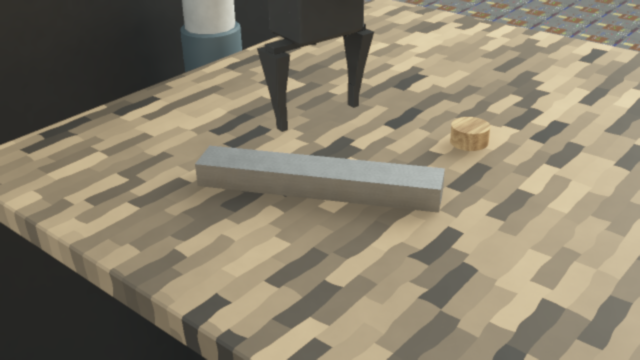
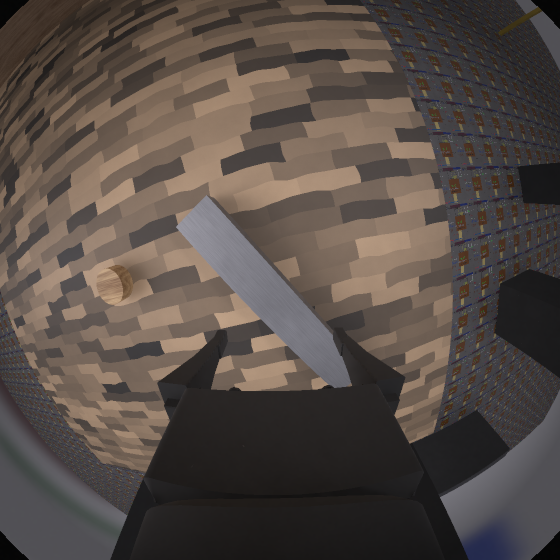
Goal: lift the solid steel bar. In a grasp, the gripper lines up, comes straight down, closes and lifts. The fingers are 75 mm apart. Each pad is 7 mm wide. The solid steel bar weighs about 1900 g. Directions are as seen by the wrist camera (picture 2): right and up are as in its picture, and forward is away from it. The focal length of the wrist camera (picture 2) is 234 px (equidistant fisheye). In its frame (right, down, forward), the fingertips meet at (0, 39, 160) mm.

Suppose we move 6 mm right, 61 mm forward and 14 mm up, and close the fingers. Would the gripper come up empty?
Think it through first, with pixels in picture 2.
Open fingertips: (247, 307) and (325, 305)
Their height above the table: 15 mm
Way in: clear.
The fingers overlap it by 10 mm from their tips.
They meet a corner or a slope.
That's too steep for friction to hold.
Answer: Yes.
